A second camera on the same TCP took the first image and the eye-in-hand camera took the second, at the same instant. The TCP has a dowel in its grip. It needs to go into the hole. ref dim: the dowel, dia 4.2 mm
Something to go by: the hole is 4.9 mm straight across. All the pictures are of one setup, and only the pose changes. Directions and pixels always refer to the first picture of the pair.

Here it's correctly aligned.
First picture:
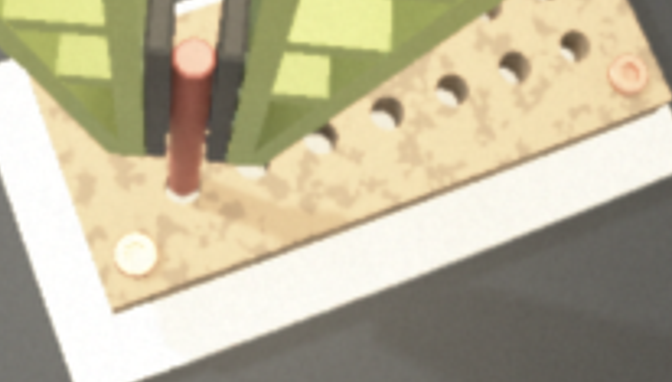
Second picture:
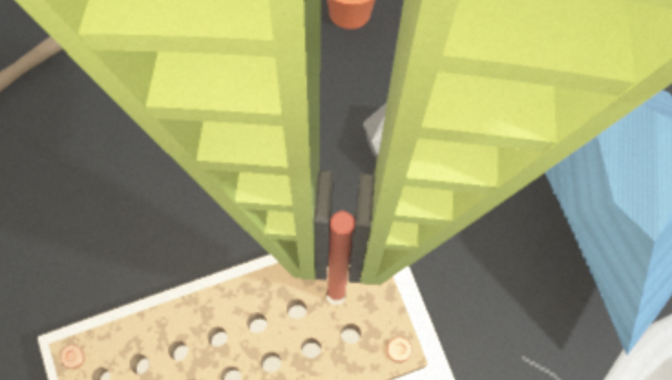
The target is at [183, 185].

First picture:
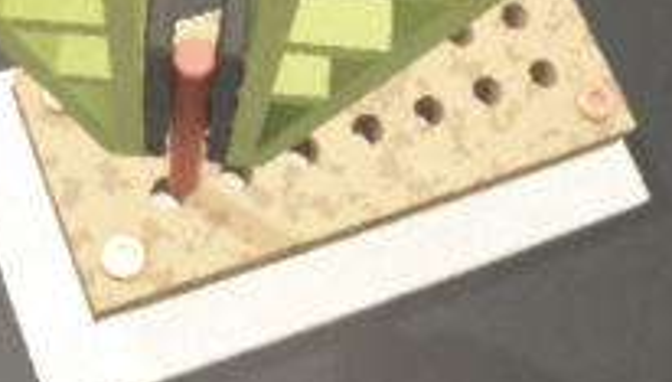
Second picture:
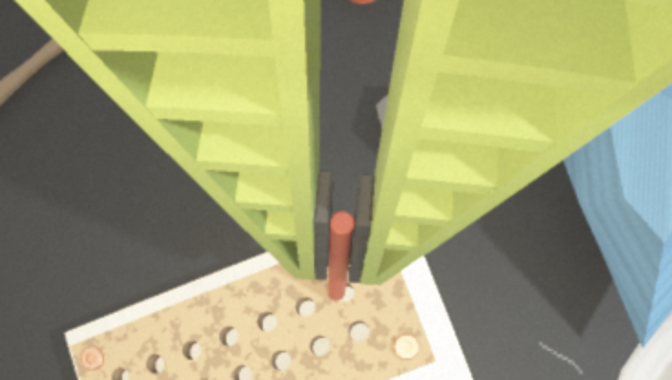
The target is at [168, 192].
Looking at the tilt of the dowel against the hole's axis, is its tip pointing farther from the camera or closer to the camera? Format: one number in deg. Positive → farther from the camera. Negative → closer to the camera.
+8
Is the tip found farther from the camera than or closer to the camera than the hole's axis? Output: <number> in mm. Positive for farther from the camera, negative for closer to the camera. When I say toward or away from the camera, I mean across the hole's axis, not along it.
+1
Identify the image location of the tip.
[183, 182]
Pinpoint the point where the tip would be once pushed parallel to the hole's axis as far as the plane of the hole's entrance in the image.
[180, 189]

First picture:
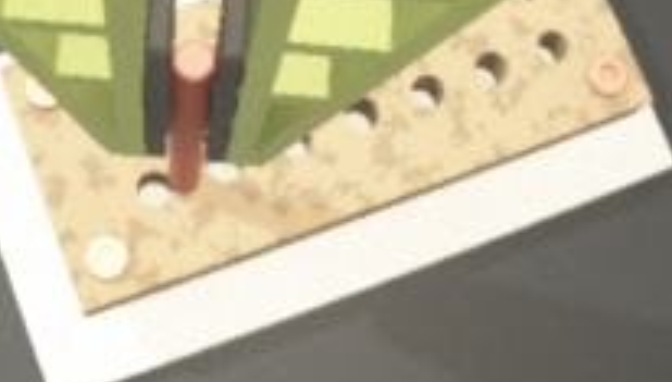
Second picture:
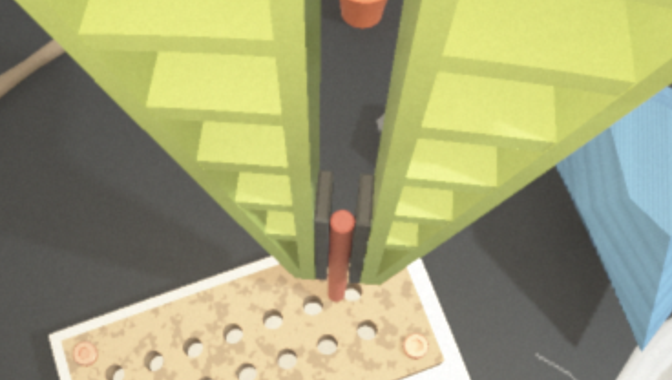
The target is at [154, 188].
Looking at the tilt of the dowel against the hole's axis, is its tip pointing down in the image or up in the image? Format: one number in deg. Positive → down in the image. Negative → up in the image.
0
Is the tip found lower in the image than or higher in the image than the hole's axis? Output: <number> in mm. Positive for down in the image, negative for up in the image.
-1
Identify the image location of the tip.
[183, 180]
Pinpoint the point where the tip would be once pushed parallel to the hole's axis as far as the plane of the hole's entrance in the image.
[183, 181]

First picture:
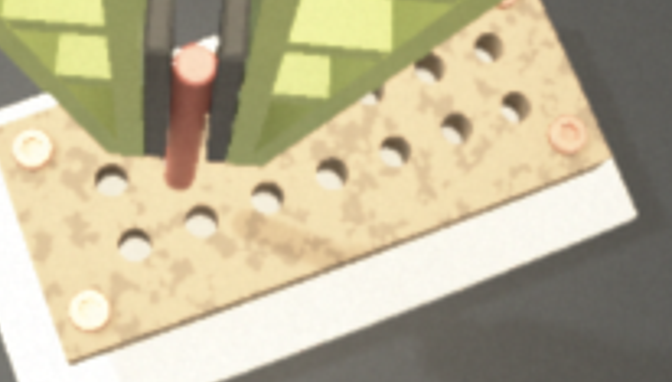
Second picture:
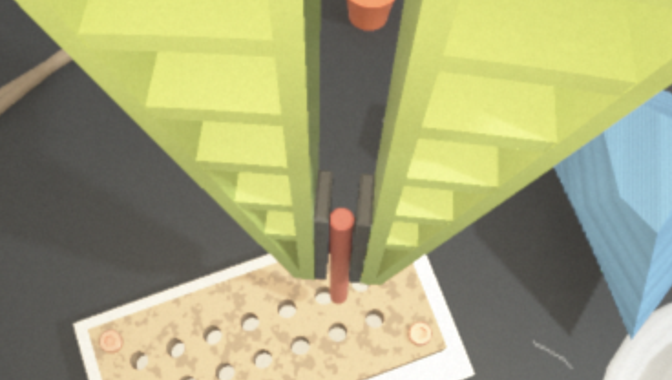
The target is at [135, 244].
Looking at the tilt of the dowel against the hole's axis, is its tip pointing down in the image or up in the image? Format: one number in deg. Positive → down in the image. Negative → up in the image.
-2
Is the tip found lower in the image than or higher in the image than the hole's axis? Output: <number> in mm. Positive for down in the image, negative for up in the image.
-7
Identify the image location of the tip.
[179, 176]
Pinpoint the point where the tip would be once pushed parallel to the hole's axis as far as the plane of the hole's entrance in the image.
[177, 198]

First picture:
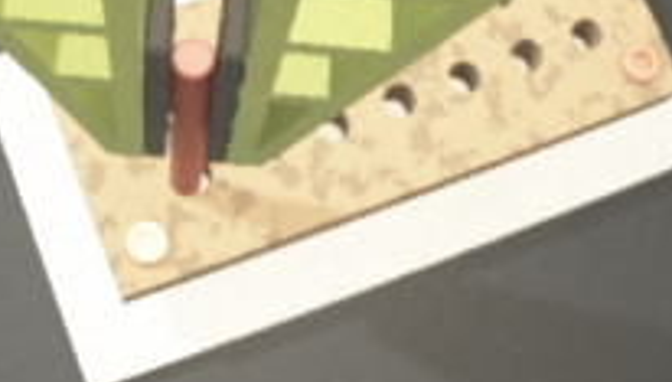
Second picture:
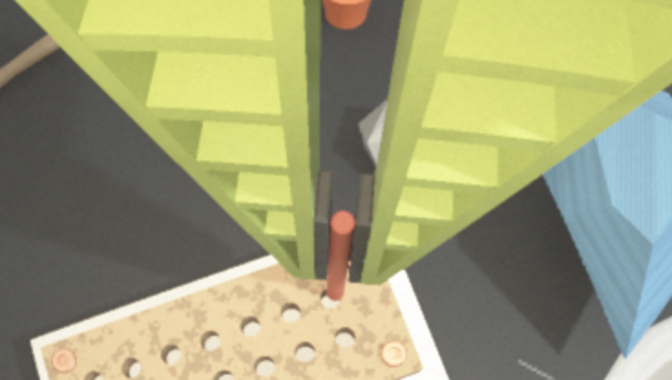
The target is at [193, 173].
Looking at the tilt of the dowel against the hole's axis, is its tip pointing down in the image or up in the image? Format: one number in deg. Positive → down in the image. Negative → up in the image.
0
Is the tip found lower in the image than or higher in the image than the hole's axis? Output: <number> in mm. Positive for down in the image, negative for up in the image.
+1
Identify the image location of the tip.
[185, 182]
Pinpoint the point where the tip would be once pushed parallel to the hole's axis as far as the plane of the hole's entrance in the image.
[185, 182]
